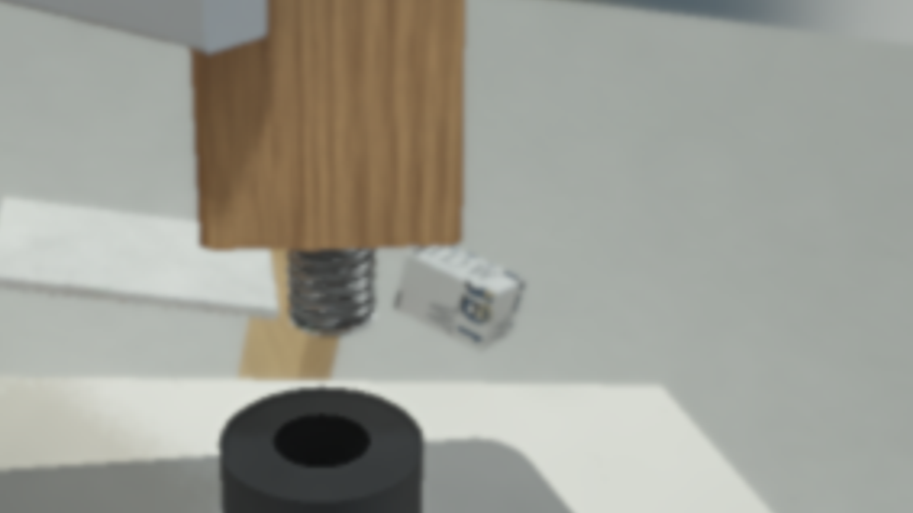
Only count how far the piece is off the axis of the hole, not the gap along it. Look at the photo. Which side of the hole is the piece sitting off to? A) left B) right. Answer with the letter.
B
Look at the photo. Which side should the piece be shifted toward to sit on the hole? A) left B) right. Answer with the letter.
A
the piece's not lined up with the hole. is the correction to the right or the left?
to the left
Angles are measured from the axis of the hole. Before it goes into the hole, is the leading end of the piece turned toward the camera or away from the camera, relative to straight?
toward
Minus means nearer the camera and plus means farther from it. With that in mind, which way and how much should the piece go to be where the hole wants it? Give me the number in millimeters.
-1.2 mm
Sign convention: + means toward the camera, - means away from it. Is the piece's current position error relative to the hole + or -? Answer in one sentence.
The error is -.
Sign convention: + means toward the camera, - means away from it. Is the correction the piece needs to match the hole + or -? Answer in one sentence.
The correction is +.
